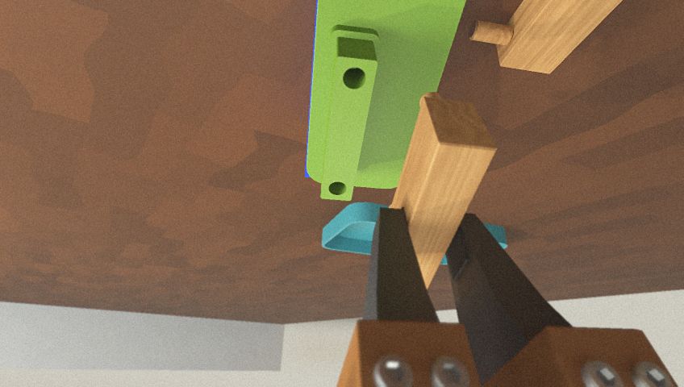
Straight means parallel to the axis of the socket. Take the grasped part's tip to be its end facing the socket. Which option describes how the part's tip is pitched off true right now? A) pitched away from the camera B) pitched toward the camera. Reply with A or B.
A
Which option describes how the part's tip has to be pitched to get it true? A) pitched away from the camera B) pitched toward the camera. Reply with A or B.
B
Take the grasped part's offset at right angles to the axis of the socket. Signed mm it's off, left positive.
-21.0 mm
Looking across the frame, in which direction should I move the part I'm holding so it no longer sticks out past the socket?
To the left.
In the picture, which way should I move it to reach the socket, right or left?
left
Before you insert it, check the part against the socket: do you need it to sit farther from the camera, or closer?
Closer
